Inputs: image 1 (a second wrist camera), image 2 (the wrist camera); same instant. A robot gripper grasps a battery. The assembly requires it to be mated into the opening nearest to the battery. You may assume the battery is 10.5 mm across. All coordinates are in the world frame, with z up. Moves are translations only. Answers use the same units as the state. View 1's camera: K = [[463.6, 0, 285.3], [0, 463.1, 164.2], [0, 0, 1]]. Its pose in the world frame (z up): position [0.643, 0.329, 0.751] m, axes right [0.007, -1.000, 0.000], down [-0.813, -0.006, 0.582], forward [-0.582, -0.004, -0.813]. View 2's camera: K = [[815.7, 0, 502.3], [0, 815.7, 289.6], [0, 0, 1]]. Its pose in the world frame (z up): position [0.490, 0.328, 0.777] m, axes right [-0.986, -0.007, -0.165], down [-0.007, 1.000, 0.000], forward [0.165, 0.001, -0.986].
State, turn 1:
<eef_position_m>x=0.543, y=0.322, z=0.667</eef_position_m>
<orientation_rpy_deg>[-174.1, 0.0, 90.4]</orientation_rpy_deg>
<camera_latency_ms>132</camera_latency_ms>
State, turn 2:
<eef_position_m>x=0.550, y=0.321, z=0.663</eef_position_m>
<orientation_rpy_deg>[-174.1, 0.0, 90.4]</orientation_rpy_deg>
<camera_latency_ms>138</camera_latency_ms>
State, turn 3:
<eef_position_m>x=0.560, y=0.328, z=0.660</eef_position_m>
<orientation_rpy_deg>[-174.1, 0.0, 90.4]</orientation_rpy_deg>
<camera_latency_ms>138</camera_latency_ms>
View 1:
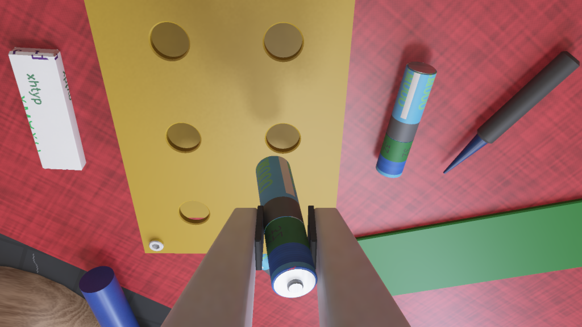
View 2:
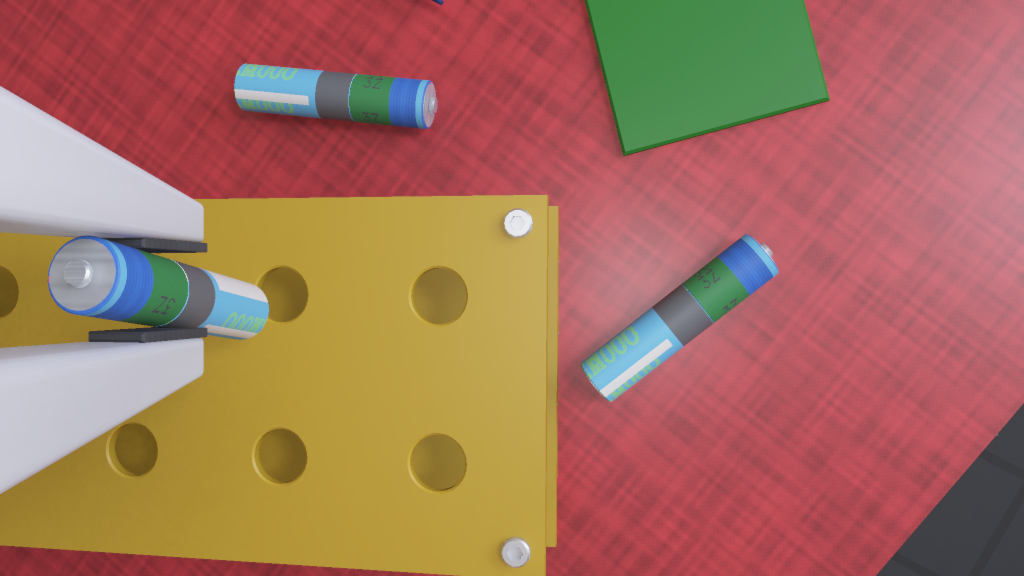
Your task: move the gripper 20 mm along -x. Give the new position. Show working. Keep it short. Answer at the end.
Now at x=0.560, y=0.328, z=0.660
Move by x=-0.020, y=0.000, z=0.000
x: 0.560 - 0.020 = 0.540
y: 0.328 + 0.000 = 0.328
z: 0.660 + 0.000 = 0.660
Answer: x=0.540, y=0.328, z=0.660
